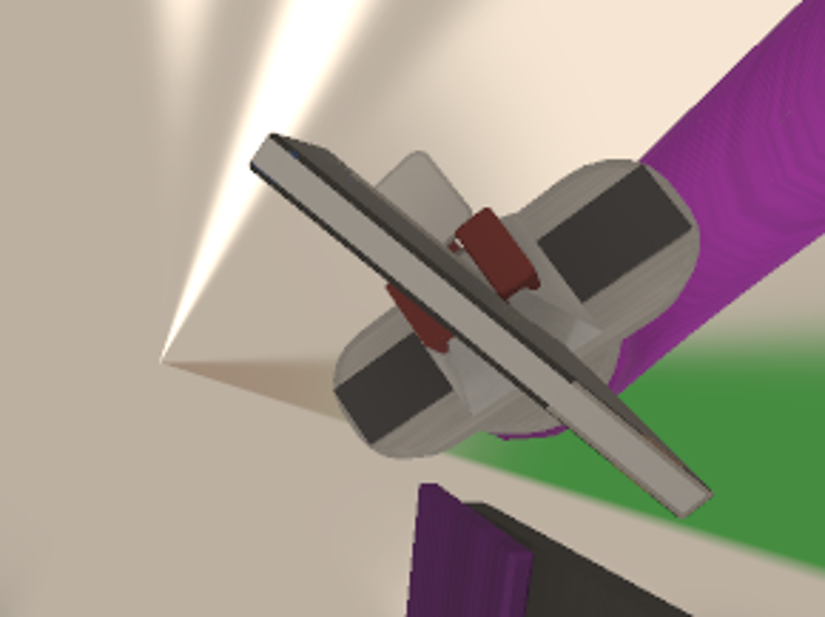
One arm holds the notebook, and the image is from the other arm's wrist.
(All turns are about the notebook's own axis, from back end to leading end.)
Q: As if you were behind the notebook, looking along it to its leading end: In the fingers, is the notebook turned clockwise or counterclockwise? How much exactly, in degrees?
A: 13 degrees clockwise

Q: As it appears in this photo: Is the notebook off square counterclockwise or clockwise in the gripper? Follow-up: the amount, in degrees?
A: 13 degrees counterclockwise

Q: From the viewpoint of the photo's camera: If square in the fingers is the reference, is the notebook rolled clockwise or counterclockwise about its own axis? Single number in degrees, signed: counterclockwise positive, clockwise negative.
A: 13

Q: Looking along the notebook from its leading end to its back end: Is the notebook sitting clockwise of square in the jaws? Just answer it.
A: No
